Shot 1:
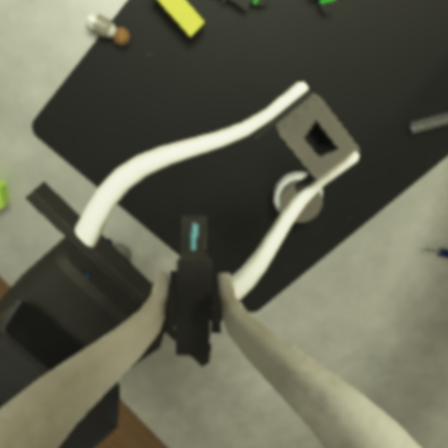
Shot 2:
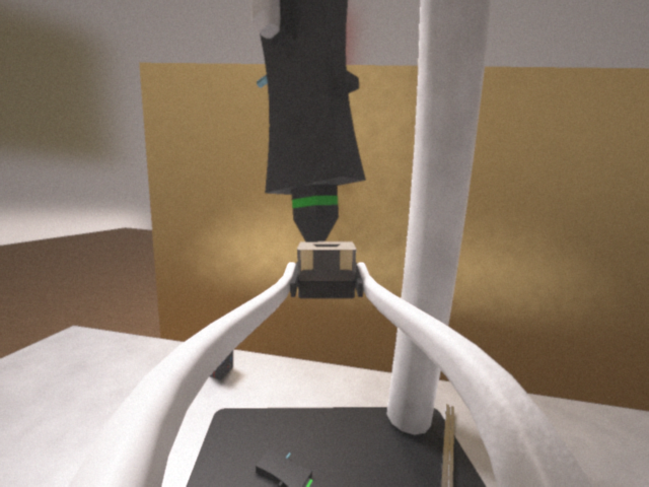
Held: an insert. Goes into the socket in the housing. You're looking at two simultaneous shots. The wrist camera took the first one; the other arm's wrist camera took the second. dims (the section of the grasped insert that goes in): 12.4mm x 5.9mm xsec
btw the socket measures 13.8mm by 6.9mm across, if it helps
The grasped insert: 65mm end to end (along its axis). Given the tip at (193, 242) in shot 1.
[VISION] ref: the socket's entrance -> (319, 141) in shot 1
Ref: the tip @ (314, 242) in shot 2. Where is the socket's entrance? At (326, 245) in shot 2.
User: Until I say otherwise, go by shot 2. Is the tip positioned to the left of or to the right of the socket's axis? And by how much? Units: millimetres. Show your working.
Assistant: Tip at (314, 242), socket at (326, 245)
Gap along the axis ≈ 12.6 mm
Pushed straight in, it lands at (314, 288)
Its miss has a component of 10.9 px left
Scale that way ≈ 2.65 px/mm
Offset = 10.9 / 2.65 = 4.1 mm
Answer: Left, 4.1 mm
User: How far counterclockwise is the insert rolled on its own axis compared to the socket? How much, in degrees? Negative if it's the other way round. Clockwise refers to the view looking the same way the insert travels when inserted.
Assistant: -43
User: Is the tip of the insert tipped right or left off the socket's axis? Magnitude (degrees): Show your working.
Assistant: Tip at (314, 242)
50 mm back along its center line: (301, 33)
If it were straight, that would be at (312, 15)
The difference has a component of 12.2 px left
At about 4.38 px/mm, that's 12.2 / 4.38 = 2.8 mm
Its rear end leans asin(2.8 / 50) = 3° that way, so its tip points right
Answer: Right, 3°
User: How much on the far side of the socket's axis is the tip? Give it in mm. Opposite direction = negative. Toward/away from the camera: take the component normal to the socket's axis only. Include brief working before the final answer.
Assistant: Shot 2: tip at (314, 242), socket at (326, 245)
Shot 1: tip at (193, 242), socket at (319, 141)
Let g be the gap along the axis, d the offset away from shot 2's camera, and s the offset to the right in shot 2
s ≈ -4.1 mm
In shot 2 it looks 0.9 mm out along the axis: 0.98 g + 0.19 d = 0.9
In shot 1 it looks -60.4 mm across the axis (right is positive): 1.0 d - 0.08 s = -60.4
Solving: g = 12.7 mm, d = -60.7 mm
Answer: -60.7
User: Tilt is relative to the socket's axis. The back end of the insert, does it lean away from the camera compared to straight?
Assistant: Yes
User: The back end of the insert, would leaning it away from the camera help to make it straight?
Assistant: No
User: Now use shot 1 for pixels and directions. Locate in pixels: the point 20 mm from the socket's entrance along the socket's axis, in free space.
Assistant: (330, 152)
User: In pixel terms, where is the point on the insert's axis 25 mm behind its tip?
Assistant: (193, 261)
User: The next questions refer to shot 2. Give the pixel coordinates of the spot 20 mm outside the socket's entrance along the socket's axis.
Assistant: (326, 203)
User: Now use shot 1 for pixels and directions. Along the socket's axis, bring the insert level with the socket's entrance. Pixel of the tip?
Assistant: (195, 230)
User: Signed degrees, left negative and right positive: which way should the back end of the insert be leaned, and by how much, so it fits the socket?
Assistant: -5°
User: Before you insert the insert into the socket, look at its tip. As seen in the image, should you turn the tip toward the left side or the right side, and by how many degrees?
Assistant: The right side, 5 degrees
